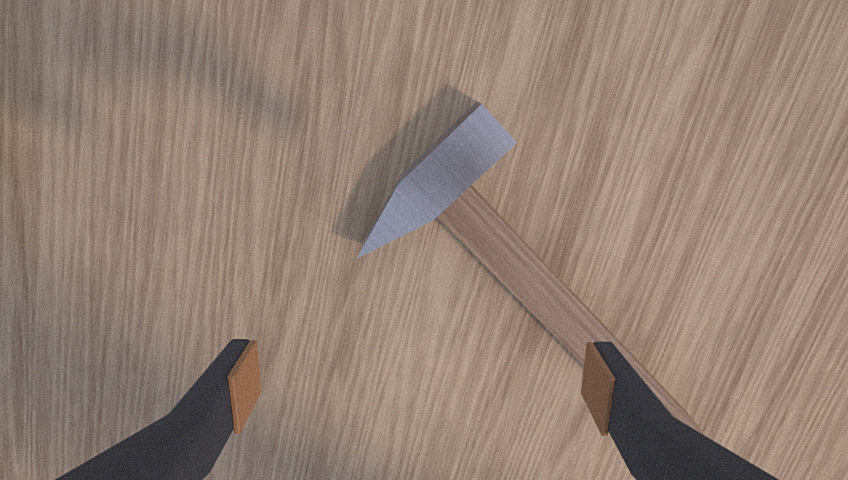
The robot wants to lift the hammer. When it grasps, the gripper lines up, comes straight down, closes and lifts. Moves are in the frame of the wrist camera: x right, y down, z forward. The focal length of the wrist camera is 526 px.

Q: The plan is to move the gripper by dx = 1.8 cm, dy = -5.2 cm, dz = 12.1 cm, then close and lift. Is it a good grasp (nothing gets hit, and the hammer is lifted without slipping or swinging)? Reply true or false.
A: true
